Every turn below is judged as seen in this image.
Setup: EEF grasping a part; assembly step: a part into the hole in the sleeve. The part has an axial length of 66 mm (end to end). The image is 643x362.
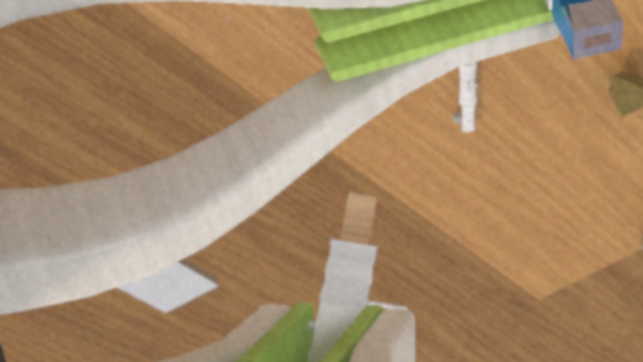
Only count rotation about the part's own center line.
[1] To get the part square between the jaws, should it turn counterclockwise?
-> Yes
